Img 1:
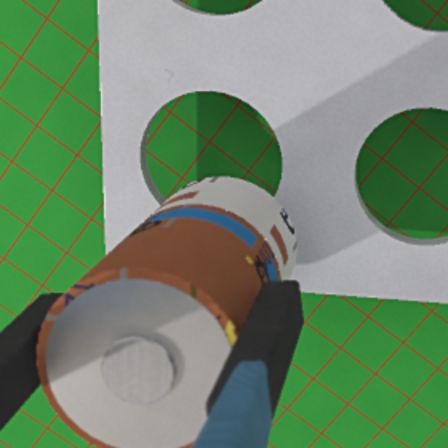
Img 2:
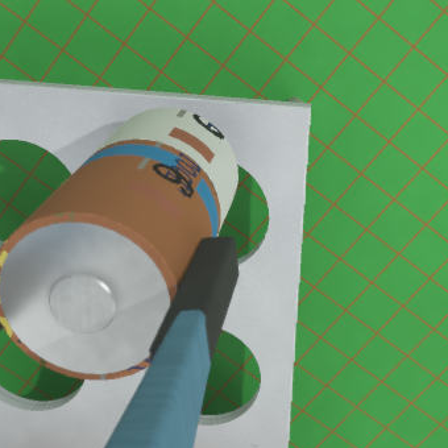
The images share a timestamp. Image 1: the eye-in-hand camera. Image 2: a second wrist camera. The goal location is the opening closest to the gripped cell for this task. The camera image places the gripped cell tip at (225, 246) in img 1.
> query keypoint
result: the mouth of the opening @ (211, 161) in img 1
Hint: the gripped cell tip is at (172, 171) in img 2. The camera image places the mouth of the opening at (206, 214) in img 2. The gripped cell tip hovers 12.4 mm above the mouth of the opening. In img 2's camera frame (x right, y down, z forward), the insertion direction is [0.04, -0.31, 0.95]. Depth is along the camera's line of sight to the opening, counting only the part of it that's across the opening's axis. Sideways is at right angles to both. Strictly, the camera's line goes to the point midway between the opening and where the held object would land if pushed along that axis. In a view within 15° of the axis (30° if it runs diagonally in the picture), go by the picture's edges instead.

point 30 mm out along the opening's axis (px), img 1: (174, 198)
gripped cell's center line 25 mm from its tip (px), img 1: (197, 285)
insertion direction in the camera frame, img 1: [0.03, -0.28, 0.96]
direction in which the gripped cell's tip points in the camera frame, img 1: [0.01, -0.25, 0.97]
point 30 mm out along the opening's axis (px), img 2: (181, 264)
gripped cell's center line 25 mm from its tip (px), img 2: (143, 213)
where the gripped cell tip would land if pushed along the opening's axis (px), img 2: (183, 155)
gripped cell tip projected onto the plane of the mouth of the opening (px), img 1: (236, 228)
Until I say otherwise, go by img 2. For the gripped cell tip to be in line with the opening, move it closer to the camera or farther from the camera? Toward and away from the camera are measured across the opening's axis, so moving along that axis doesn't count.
farther
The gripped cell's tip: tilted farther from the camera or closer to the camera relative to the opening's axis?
closer
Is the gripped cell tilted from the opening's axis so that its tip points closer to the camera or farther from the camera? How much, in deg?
2 deg closer
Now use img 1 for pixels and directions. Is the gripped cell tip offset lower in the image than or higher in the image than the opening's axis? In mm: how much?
17 mm lower
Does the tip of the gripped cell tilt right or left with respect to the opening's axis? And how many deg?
1 deg left
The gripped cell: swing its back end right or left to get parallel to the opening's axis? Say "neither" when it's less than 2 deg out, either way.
neither
